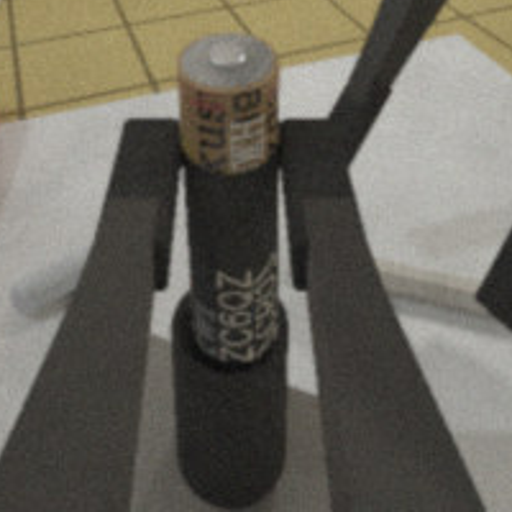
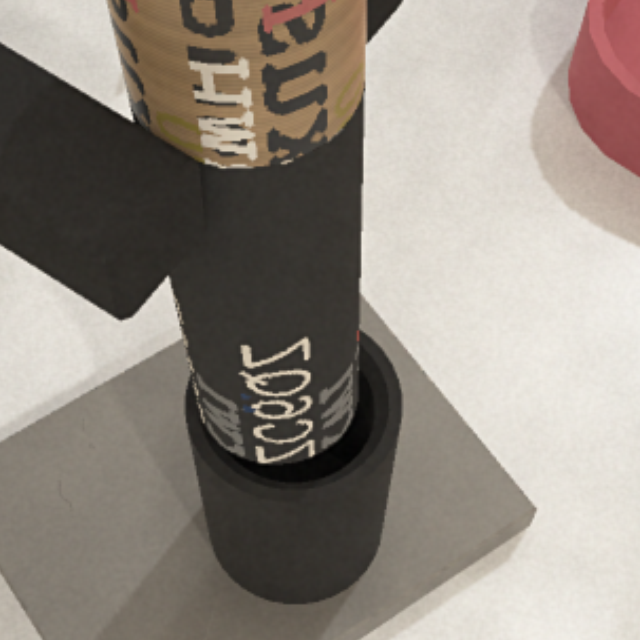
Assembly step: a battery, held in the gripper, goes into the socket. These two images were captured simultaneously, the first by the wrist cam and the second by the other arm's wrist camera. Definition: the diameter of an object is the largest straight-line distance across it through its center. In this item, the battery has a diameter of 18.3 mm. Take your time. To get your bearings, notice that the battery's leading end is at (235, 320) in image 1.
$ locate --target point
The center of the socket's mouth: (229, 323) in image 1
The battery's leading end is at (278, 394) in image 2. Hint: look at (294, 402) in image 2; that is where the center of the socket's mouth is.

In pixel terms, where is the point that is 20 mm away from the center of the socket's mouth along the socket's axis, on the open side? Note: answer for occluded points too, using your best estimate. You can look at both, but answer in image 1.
(228, 250)
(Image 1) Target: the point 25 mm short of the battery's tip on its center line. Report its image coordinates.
(233, 230)
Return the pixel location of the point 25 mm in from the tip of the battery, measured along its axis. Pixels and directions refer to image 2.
(264, 260)
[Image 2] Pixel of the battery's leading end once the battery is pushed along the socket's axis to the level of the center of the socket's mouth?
(278, 404)
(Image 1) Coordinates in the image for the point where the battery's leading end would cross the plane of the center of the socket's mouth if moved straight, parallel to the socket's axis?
(235, 329)
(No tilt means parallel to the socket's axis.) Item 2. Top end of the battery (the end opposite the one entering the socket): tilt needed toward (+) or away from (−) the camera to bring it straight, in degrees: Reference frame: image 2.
2°
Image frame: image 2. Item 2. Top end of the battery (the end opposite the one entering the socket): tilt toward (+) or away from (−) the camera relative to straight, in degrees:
-2°
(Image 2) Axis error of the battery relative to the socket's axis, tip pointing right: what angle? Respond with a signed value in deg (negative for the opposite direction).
2
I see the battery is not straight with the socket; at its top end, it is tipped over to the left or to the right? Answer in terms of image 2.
It is tipped to the left.
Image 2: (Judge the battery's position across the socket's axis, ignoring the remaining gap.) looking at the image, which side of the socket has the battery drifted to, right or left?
left
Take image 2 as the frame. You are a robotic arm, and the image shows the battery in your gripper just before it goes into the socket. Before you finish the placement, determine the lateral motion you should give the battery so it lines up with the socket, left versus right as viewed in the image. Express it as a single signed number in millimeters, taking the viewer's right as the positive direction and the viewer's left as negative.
+1.8 mm
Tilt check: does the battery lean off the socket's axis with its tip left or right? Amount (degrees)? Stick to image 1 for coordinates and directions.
Right, 1 degree
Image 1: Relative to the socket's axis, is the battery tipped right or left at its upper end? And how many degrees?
Left, 1 degree
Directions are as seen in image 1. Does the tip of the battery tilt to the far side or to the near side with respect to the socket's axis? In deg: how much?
Far side, 3 degrees
